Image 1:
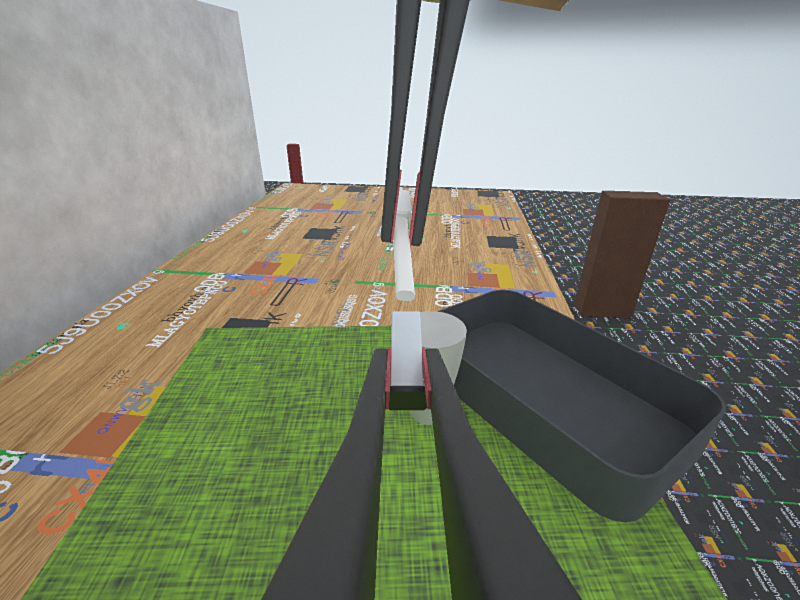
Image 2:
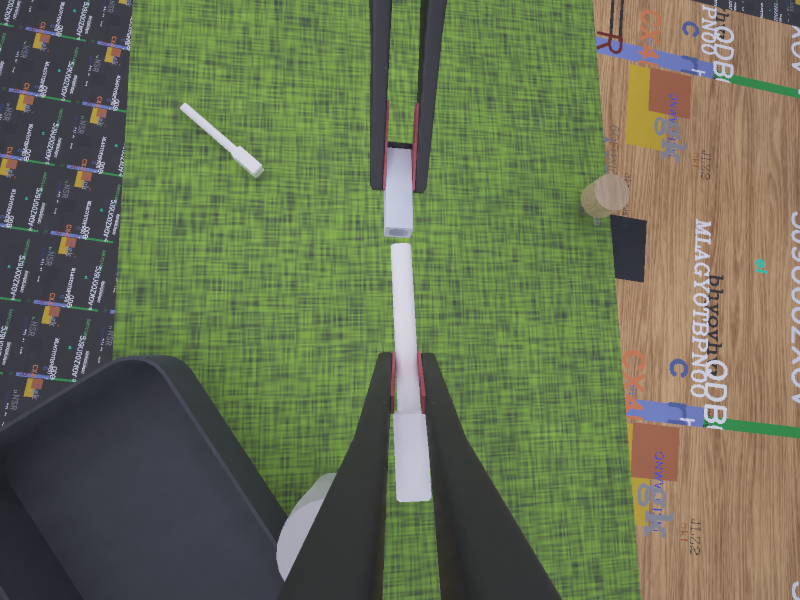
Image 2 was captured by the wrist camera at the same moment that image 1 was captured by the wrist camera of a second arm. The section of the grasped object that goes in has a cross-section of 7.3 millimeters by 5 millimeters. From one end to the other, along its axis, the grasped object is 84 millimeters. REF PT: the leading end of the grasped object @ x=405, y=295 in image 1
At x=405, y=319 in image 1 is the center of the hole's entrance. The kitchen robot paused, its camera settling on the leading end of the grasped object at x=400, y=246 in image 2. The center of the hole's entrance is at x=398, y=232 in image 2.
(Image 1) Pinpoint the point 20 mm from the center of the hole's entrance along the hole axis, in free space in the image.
x=405, y=286

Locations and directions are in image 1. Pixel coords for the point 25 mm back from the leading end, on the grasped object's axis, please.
x=402, y=258

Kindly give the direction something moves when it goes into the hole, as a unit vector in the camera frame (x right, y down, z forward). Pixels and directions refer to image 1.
[0.00, 0.64, -0.77]

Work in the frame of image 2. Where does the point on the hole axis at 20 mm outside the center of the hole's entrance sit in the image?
x=398, y=282

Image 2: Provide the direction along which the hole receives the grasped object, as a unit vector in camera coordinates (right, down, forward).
[-0.01, -0.95, 0.30]

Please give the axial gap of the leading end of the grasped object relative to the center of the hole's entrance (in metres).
0.0078

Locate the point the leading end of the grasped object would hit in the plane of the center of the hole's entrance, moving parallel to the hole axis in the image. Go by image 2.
x=400, y=226

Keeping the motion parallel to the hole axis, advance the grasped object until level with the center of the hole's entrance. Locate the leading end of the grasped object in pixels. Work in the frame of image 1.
x=405, y=309

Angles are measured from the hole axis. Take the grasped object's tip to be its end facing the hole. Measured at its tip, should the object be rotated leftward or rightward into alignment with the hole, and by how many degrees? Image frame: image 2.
Rightward, 2°

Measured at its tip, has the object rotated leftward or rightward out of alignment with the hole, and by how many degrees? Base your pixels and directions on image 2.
Leftward, 2°

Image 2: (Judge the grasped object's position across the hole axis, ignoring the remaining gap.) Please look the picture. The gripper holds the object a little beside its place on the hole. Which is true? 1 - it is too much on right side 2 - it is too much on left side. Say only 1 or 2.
1

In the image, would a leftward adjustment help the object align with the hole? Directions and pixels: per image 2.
Yes

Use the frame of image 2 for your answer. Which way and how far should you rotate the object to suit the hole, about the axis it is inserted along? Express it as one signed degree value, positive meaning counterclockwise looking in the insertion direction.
-8°

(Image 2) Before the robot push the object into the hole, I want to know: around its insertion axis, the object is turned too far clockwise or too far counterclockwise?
Too far counterclockwise

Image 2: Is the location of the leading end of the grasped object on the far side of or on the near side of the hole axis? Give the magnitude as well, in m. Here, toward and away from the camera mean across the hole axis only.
0.0048 m to the near side

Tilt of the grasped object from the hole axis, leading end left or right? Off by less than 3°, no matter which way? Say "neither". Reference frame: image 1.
neither
